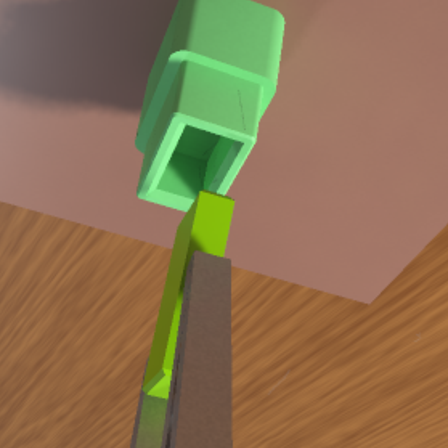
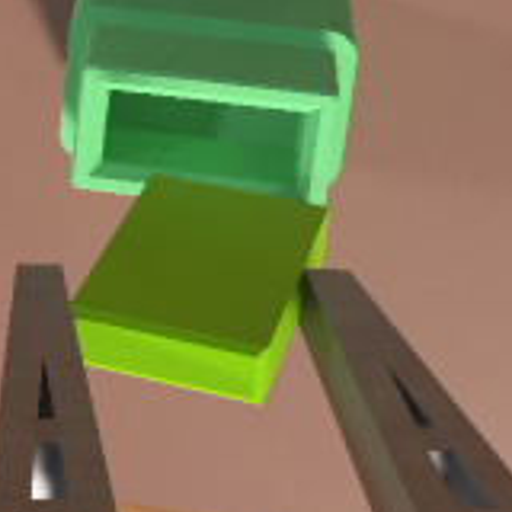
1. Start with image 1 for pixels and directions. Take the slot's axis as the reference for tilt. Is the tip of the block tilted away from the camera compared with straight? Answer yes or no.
no
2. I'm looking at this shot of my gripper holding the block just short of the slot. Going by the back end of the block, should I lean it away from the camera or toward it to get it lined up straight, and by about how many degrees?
Toward the camera, 12°
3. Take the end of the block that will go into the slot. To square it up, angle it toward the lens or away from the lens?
Away from the lens
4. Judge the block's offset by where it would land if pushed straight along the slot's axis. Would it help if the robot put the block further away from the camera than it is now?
Yes
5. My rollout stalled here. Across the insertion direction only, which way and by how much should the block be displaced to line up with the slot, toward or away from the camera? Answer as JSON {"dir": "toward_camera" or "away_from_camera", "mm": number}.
{"dir": "away_from_camera", "mm": 3.4}
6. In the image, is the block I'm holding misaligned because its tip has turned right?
Yes
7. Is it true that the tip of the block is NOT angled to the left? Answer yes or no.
yes
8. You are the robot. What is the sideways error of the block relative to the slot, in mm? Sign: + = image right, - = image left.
+3.0 mm
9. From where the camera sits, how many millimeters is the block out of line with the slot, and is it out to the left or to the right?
3.0 mm, to the right
